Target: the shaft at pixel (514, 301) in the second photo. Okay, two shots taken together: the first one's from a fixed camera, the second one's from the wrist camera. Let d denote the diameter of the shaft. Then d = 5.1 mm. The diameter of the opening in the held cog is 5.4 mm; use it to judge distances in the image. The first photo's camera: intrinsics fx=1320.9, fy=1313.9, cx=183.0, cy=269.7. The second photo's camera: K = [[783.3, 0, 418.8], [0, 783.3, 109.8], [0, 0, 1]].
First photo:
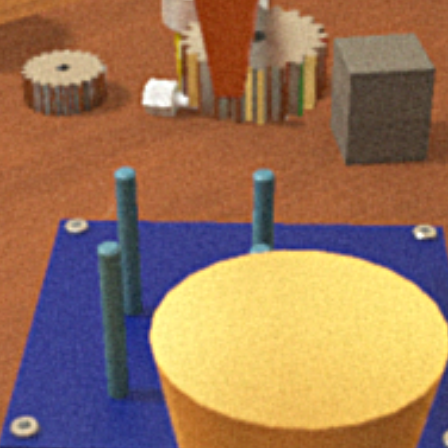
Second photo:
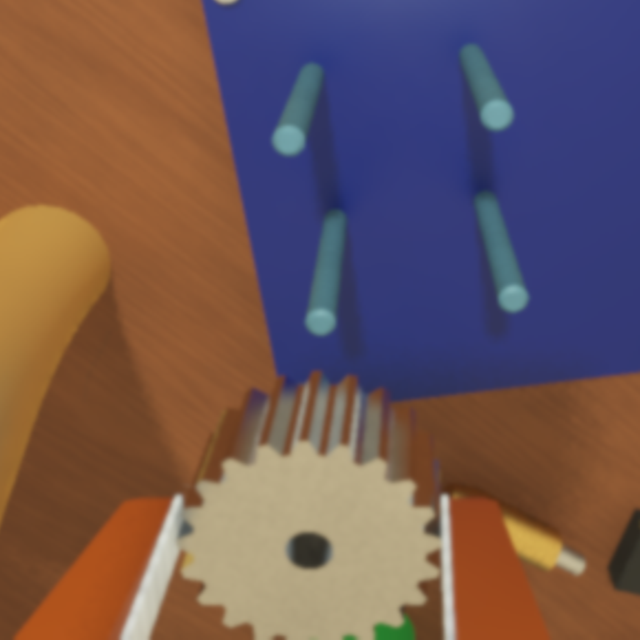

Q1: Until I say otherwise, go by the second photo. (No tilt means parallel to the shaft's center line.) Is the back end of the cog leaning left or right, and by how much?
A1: Left, 2°

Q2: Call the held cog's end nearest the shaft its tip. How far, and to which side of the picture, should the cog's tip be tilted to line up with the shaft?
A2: 2° to the left

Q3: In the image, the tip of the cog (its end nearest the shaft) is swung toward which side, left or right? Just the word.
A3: right

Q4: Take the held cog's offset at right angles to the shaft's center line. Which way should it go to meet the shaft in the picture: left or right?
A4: Right

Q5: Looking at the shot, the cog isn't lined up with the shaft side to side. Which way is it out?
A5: Left
